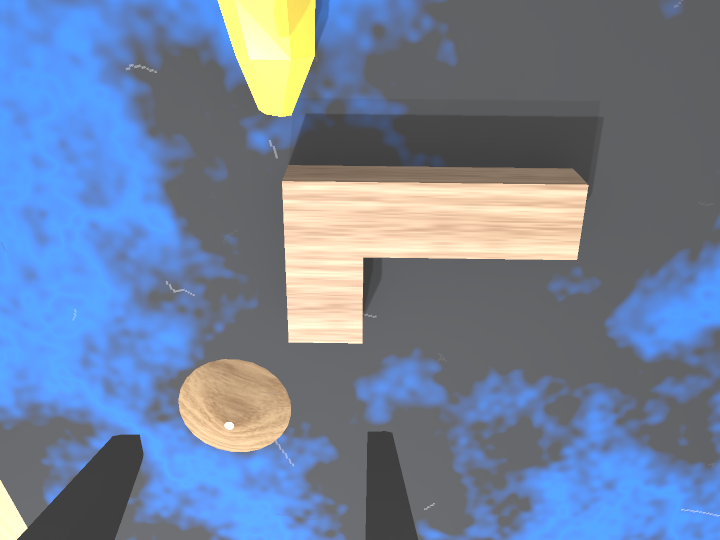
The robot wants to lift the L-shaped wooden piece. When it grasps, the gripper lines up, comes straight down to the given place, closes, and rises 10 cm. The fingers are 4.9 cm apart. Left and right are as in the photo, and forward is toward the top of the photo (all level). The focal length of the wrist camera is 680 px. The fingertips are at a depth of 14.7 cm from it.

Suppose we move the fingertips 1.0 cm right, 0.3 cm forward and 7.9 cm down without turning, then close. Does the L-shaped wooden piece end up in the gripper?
No.
